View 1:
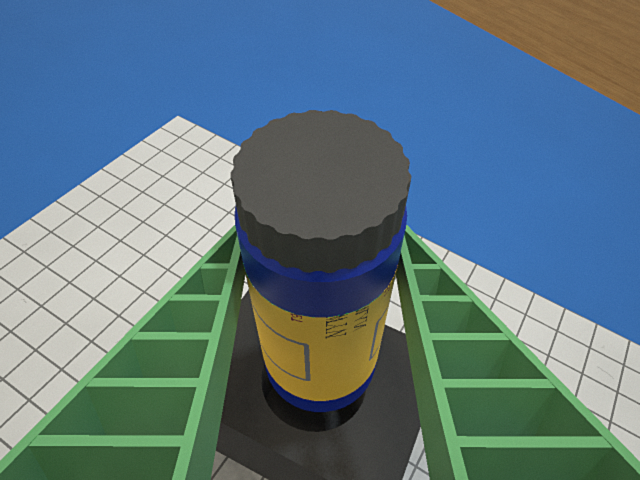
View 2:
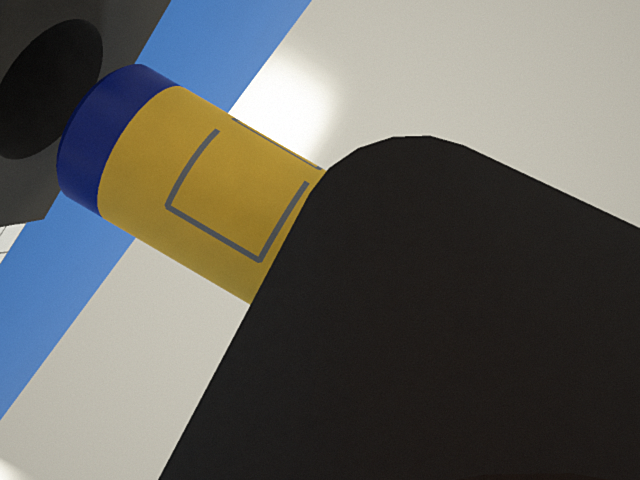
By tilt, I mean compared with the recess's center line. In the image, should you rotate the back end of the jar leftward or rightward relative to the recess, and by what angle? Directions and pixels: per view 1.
Rightward, 4.2°
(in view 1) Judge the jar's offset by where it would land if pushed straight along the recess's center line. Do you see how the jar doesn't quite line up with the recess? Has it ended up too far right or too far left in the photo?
It's ended up too far right.
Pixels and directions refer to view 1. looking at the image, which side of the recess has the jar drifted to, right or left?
right
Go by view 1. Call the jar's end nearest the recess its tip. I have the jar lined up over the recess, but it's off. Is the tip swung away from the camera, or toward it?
Away from the camera.
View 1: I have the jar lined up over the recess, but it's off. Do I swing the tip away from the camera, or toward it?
Toward the camera.
